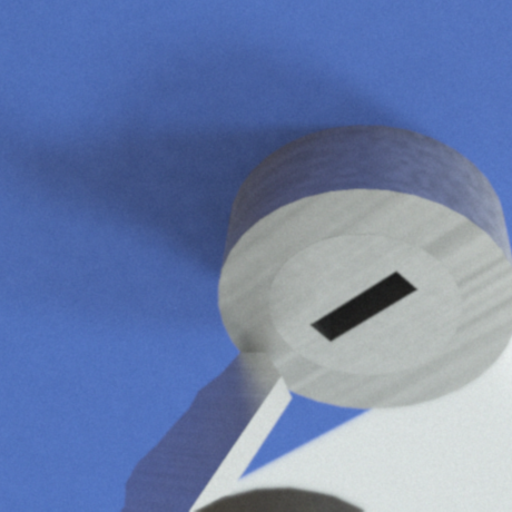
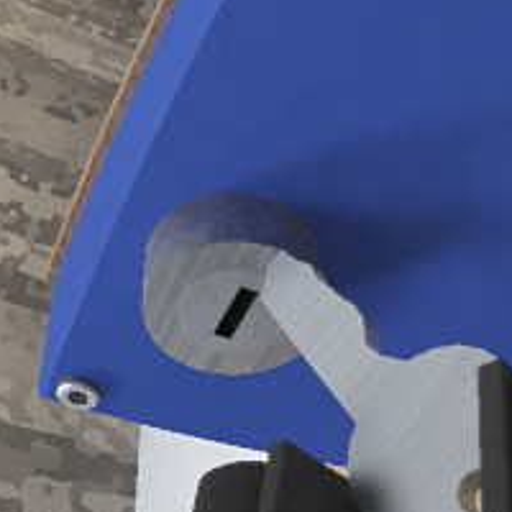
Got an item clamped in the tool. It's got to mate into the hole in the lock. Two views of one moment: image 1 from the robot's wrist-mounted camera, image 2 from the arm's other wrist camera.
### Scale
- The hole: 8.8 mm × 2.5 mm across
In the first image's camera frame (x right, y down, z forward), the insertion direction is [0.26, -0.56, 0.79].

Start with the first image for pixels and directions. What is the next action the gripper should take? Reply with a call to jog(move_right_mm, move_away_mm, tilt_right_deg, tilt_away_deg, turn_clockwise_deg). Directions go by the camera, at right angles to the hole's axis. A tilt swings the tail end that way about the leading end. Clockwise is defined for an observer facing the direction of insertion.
jog(8.1, -6.5, 21, 0, -21)
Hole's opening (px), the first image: (362, 307)
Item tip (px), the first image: (257, 363)
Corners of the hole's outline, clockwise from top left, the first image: (309, 324), (396, 270), (418, 289), (330, 342)
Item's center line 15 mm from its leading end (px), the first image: (170, 484)
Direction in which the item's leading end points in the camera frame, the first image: [0.59, -0.50, 0.64]
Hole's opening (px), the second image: (235, 313)
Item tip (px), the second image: (280, 261)
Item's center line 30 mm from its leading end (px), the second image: (428, 431)
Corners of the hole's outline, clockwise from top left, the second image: (240, 286), (259, 292), (230, 339), (212, 334)
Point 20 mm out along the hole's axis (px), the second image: (247, 447)
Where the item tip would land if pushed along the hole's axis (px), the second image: (280, 257)
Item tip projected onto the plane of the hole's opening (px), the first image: (257, 357)
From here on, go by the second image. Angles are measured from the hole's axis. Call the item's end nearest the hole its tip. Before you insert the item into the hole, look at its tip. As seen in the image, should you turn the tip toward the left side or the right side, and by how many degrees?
The right side, 20 degrees
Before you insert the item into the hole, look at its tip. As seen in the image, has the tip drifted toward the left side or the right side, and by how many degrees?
The left side, 20 degrees
